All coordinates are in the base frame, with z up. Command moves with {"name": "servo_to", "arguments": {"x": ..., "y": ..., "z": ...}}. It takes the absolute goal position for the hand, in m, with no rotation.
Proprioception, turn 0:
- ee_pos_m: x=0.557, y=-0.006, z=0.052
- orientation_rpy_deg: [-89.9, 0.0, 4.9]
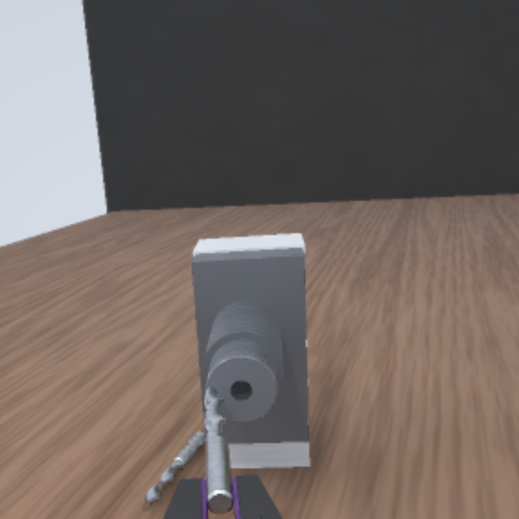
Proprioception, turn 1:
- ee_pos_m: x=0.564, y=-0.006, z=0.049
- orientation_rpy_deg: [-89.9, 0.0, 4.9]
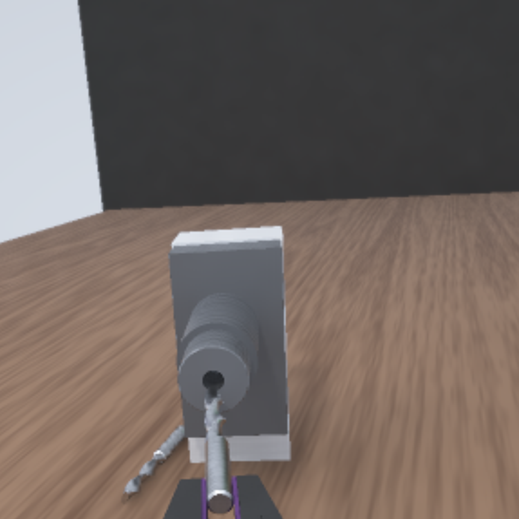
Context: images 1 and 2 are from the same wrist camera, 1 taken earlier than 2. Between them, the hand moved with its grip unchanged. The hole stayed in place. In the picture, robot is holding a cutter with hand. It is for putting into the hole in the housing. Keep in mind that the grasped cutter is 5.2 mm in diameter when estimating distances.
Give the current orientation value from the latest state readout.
[-89.9, 0.0, 4.9]

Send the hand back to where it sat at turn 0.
{"name": "servo_to", "arguments": {"x": 0.557, "y": -0.006, "z": 0.052}}

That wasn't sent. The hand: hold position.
{"name": "servo_to", "arguments": {"x": 0.564, "y": -0.006, "z": 0.049}}
